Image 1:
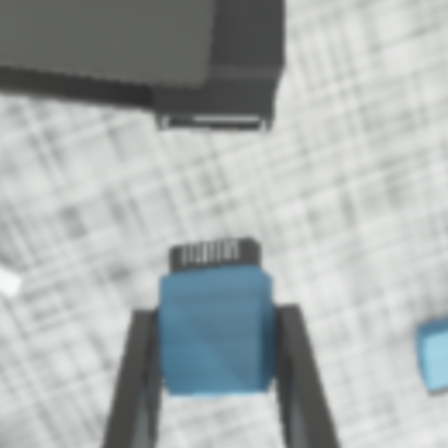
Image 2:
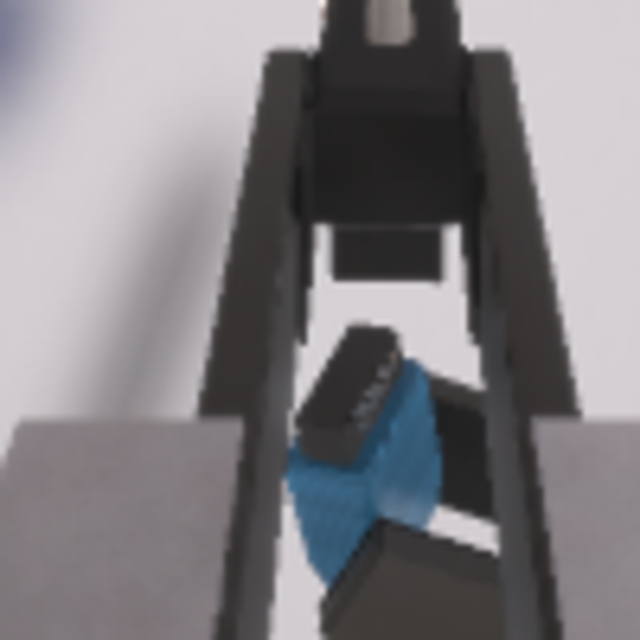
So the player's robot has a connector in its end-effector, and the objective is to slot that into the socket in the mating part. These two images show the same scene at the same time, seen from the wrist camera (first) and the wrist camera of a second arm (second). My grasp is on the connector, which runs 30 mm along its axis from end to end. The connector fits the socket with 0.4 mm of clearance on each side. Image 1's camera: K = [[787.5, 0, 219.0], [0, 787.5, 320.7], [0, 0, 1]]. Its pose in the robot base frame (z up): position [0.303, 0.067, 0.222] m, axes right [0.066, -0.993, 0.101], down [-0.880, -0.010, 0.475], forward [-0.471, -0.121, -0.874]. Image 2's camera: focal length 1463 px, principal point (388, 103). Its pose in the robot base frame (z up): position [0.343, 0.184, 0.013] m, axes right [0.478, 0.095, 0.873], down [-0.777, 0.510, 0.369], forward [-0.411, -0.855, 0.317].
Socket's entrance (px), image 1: (214, 124)
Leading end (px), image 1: (214, 244)
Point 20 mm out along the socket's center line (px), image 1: (213, 227)
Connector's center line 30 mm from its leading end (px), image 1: (218, 394)
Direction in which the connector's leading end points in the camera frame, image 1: [-0.03, -0.99, 0.14]
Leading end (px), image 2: (347, 373)
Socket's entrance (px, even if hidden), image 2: (390, 221)
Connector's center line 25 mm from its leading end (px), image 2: (376, 514)
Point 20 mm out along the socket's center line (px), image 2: (390, 357)
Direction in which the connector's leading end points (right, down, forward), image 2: [-0.14, -0.83, -0.54]
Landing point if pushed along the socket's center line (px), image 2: (343, 220)
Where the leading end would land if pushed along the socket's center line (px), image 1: (215, 131)
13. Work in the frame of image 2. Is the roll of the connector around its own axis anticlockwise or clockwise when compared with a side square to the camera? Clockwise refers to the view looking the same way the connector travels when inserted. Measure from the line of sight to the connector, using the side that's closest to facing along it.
Anticlockwise
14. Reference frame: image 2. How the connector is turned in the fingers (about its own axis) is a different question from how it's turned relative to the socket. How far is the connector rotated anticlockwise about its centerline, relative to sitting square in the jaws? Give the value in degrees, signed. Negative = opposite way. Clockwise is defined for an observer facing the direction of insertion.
20.5
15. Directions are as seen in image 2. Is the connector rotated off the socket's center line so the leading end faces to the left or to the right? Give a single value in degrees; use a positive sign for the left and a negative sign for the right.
7.9
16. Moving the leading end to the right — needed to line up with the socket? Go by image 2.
Yes
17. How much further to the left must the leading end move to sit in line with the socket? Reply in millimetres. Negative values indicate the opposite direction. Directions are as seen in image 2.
-5.2
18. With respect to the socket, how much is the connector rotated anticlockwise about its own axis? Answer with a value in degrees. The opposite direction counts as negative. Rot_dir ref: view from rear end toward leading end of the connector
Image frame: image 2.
20.5
